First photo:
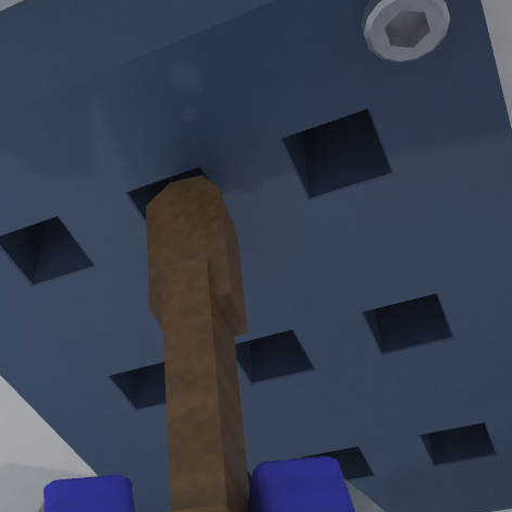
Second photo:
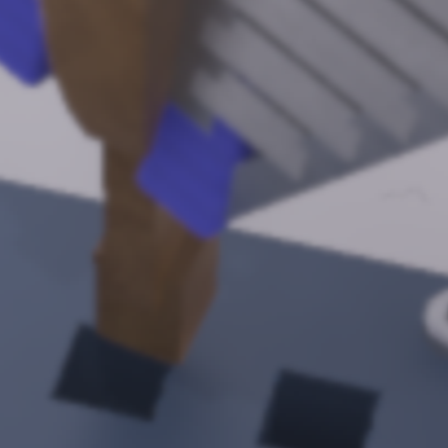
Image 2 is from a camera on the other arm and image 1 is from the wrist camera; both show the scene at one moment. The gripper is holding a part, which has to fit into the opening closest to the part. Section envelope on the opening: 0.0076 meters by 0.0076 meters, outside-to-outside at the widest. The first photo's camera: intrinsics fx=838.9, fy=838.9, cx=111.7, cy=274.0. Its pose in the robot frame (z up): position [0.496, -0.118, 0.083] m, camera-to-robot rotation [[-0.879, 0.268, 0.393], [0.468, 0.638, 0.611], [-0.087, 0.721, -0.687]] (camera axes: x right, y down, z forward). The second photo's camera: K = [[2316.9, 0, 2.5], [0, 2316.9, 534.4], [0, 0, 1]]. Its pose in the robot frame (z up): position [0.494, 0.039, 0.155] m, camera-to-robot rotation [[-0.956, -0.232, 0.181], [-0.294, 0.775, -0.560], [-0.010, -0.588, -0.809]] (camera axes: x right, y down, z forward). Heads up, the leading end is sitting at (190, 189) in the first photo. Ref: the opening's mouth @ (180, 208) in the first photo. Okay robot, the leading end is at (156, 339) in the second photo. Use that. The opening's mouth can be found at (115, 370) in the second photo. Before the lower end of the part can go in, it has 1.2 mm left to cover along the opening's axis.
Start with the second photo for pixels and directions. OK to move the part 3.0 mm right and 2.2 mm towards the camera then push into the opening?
No. That move goes the wrong way. Swing the part's rear end 10 degrees away from the camera, pivoting on its leading end. Twist it 9 degrees counterclockwise, as seen from its rear end. Shift the part 3.0 mm left and 2.2 mm towards the camera. Then guide it straight in.

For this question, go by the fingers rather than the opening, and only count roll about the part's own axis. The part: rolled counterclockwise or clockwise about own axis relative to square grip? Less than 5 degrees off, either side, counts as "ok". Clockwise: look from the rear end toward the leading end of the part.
Counterclockwise
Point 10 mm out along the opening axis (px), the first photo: (176, 283)
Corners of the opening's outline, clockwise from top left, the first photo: (127, 193), (200, 167), (231, 223), (161, 245)
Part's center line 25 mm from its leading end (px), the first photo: (208, 440)
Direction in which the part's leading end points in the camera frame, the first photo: [0.00, -0.82, 0.57]
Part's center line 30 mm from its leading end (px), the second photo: (158, 92)
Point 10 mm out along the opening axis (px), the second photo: (119, 279)
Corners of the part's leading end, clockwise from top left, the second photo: (146, 316), (183, 330), (166, 362), (129, 348)
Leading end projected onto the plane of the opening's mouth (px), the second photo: (155, 349)
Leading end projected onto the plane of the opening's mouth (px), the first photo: (190, 180)
